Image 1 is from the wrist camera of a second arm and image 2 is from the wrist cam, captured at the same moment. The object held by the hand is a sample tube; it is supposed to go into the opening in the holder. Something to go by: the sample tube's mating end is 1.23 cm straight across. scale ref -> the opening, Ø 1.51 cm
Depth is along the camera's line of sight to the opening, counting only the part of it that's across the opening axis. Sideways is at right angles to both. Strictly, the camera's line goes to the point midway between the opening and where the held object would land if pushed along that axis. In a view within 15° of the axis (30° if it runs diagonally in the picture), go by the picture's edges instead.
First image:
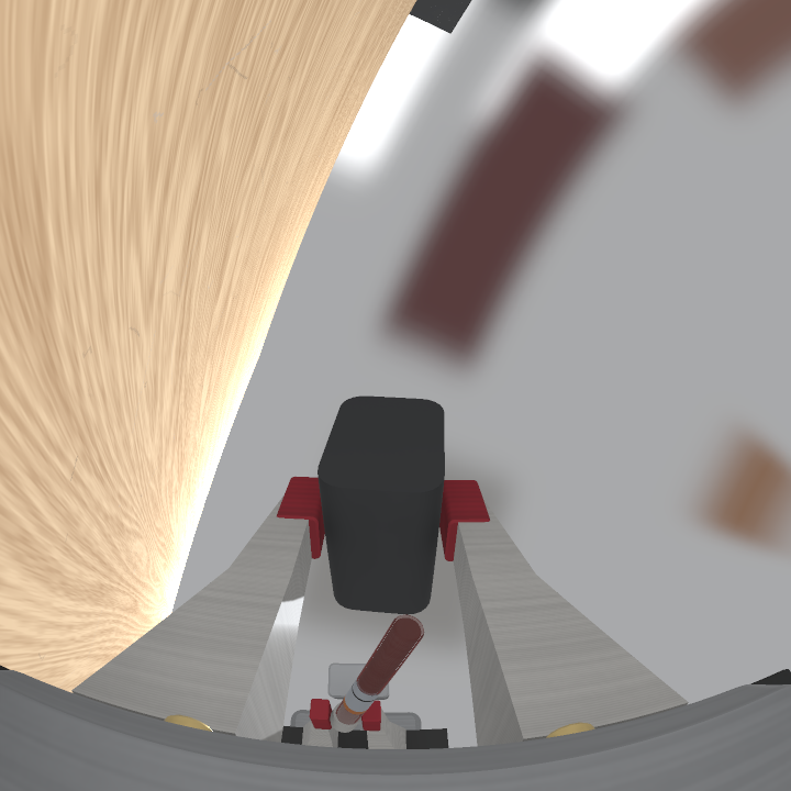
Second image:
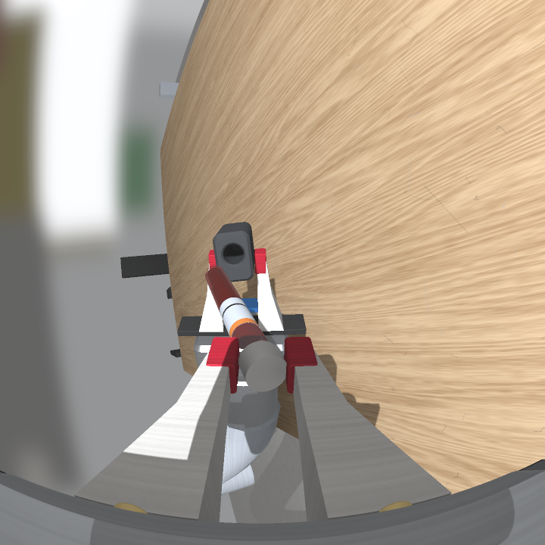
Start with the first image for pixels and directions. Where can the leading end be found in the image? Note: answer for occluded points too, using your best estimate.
(409, 627)
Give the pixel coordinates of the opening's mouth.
(386, 558)
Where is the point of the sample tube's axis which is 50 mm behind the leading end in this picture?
(369, 684)
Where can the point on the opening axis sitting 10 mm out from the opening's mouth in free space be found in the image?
(386, 578)
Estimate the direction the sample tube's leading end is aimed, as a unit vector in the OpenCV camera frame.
[0.31, -0.84, -0.45]
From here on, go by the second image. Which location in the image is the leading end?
(214, 274)
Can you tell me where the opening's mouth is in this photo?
(233, 254)
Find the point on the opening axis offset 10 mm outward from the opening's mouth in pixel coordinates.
(232, 258)
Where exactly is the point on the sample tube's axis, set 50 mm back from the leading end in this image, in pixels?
(233, 310)
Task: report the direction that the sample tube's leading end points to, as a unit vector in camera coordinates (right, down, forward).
[-0.32, -0.33, 0.89]
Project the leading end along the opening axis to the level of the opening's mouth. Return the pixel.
(222, 258)
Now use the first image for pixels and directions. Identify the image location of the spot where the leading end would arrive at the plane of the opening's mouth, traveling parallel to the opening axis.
(413, 565)
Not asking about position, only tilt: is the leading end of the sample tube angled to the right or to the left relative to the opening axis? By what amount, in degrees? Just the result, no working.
right, 18°
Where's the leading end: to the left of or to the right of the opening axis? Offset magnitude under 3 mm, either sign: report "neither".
right
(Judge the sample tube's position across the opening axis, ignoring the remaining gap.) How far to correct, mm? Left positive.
8.3 mm
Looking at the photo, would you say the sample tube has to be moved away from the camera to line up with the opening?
Yes
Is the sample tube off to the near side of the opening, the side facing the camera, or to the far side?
near
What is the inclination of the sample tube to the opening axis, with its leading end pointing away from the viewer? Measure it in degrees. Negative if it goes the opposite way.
3
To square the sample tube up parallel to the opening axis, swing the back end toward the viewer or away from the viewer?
away
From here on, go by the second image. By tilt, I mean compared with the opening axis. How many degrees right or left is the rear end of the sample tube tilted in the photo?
17° right.
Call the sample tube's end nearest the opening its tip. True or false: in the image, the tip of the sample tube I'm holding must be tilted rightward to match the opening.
True
